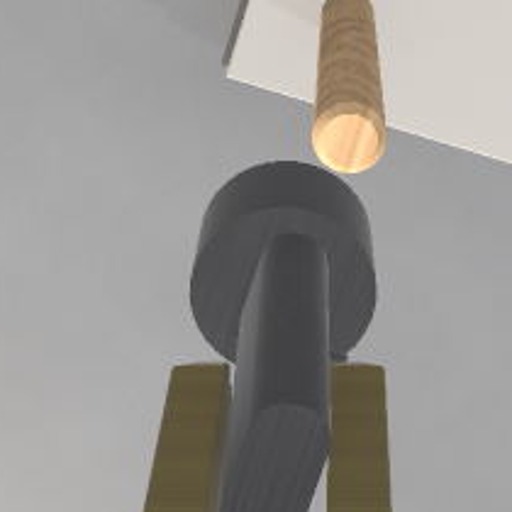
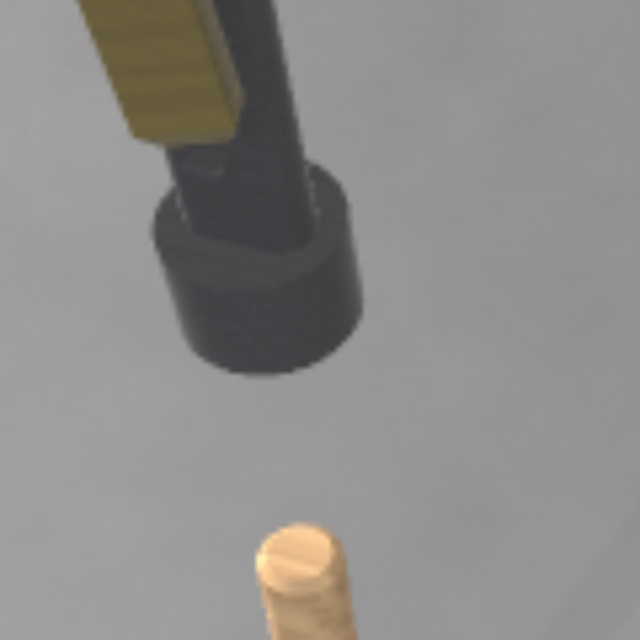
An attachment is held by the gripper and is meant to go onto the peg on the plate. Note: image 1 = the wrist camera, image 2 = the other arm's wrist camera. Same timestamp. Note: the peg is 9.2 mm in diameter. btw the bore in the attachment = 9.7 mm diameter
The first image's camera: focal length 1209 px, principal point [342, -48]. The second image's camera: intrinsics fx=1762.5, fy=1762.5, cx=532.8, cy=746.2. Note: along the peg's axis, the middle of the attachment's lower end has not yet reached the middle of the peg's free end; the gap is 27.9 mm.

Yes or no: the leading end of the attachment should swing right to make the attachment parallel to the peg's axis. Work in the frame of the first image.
Yes
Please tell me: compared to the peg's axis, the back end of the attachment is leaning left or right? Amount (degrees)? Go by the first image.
Right, 2 deg
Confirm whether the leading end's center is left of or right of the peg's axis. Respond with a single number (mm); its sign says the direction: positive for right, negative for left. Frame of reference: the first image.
-7
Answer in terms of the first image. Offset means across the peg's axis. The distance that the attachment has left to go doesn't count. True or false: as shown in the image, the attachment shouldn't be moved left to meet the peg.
True
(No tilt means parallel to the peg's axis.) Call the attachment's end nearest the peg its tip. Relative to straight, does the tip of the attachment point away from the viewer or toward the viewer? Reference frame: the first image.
toward
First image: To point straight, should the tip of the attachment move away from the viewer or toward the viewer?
away
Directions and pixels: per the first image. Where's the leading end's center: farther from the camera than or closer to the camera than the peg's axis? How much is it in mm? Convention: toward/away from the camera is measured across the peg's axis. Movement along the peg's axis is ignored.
0 mm
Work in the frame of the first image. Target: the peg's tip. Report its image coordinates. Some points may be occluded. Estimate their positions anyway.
[349, 140]
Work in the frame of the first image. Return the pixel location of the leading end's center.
[285, 239]
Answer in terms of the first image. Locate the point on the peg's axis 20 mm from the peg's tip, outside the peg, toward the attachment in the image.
[350, 206]
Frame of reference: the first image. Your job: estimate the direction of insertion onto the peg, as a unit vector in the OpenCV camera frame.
[0.00, -0.19, 0.98]
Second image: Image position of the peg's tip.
[299, 552]
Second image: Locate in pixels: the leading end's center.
[271, 308]
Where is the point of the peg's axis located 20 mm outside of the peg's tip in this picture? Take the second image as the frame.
[275, 420]
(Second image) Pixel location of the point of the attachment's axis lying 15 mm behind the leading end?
[240, 179]
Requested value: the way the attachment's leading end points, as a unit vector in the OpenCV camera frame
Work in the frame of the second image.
[0.05, 0.51, 0.86]
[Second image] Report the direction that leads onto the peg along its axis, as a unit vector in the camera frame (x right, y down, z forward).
[0.00, 0.53, 0.85]
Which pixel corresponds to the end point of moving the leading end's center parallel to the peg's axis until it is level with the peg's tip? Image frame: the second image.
[305, 503]
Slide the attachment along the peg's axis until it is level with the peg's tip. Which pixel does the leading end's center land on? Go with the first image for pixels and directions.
[296, 141]
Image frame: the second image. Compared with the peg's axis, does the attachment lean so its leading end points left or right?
Right
